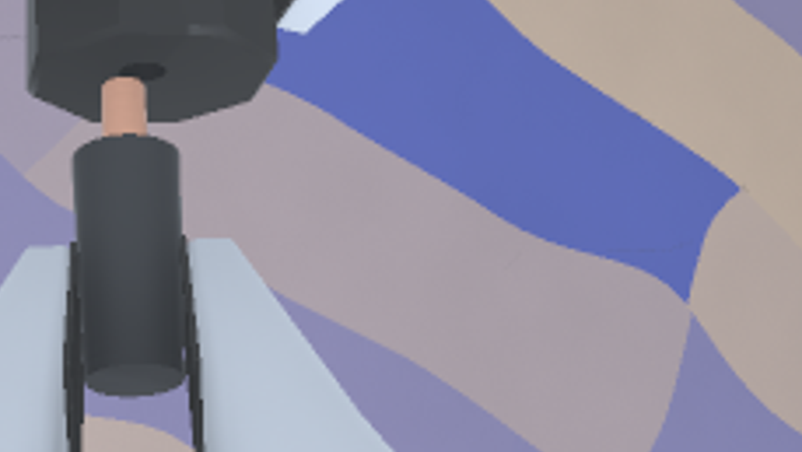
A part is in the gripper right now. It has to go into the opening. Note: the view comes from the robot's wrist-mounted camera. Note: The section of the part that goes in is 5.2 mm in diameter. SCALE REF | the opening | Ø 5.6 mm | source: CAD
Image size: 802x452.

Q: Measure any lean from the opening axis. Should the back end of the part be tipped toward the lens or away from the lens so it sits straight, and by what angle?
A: Away from the lens, 8°
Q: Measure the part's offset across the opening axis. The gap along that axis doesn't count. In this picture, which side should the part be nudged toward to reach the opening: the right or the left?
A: It should be nudged toward the right.
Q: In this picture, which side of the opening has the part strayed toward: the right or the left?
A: It has strayed toward the left.
